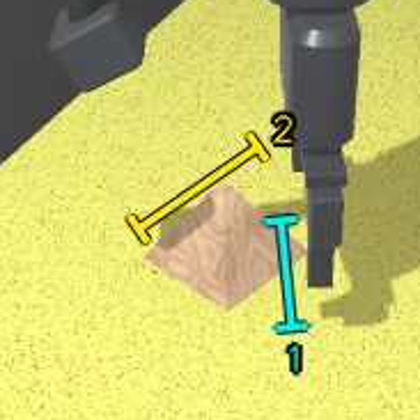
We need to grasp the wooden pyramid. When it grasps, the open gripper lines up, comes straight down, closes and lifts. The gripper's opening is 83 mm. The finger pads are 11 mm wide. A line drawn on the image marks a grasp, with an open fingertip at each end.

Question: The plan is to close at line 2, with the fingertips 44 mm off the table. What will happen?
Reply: The fingers miss it, and close on air.
